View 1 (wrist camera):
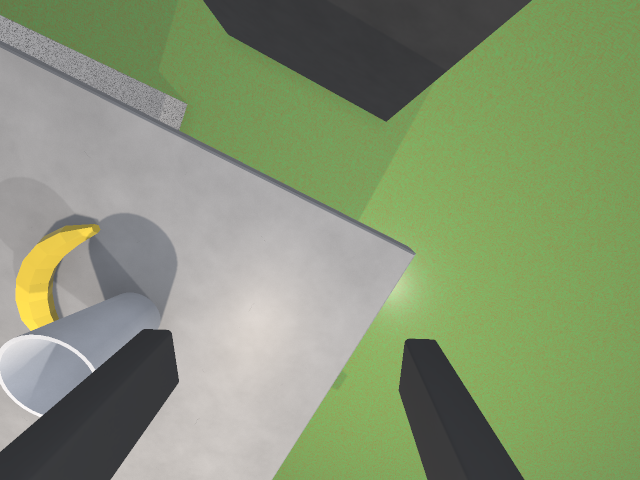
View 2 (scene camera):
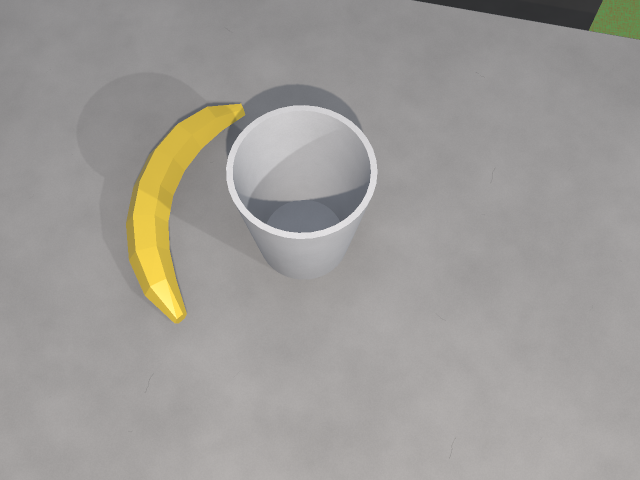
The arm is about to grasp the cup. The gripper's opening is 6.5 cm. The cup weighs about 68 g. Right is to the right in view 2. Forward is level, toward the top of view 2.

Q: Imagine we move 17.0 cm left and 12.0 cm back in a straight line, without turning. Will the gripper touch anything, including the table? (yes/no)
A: no
